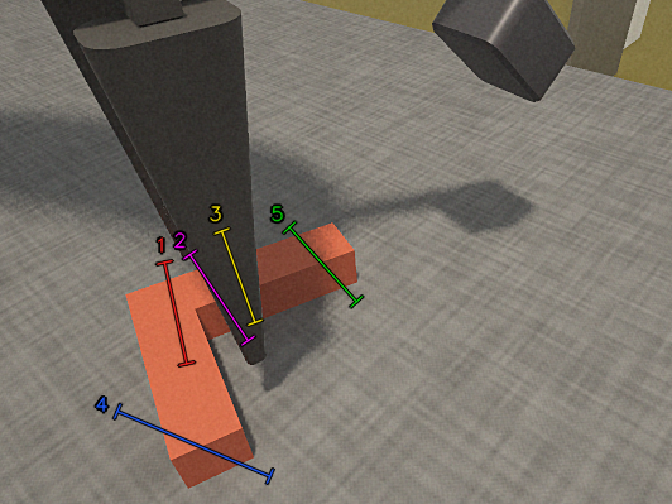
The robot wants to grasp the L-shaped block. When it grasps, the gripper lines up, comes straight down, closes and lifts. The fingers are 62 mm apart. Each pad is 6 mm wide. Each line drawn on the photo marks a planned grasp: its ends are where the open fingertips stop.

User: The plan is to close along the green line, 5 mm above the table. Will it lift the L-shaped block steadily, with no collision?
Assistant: Yes
